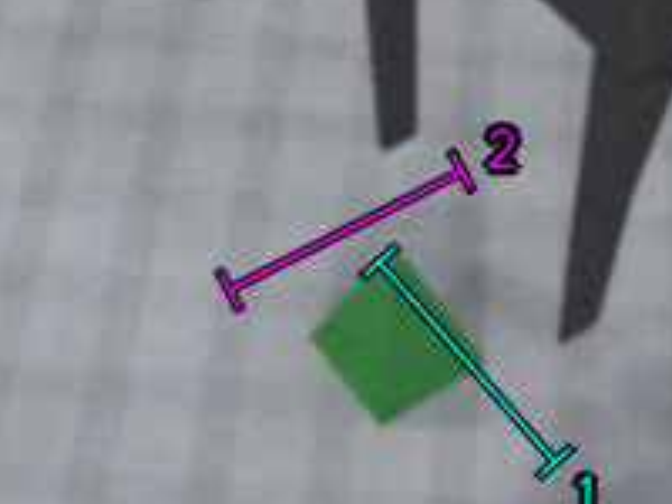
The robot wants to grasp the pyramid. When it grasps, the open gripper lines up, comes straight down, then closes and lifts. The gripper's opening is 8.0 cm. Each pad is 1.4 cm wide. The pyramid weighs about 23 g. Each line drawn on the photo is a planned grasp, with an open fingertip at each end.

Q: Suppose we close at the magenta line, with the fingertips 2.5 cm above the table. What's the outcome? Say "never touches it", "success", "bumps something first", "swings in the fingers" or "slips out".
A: never touches it
